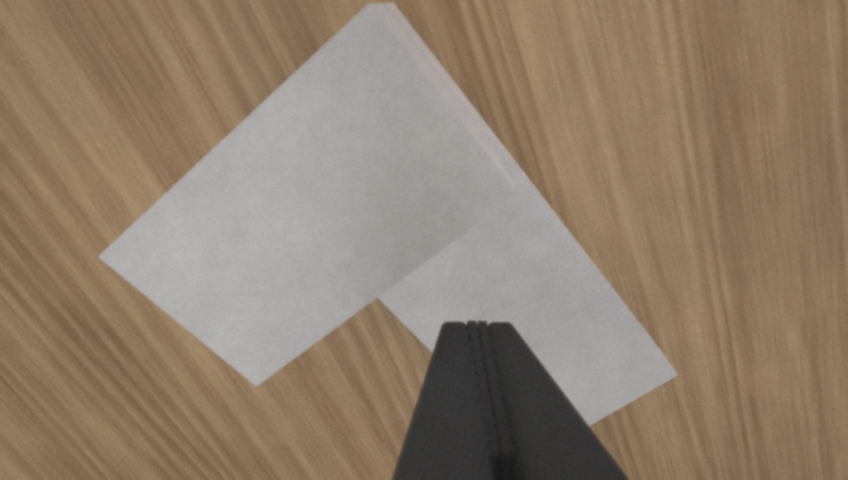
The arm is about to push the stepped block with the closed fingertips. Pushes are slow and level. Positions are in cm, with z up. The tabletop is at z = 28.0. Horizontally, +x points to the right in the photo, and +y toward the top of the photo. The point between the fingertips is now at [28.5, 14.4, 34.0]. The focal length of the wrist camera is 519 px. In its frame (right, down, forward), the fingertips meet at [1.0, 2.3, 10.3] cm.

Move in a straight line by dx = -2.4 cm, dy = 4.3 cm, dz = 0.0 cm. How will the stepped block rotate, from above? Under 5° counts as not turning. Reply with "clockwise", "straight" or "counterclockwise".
straight

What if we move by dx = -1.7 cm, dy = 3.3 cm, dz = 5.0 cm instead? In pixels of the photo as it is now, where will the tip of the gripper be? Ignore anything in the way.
[342, 411]

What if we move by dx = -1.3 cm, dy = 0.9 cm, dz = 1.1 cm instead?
[409, 356]

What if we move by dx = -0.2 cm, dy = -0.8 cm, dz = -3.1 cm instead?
[452, 308]

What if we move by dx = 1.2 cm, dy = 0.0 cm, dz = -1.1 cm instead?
[524, 324]
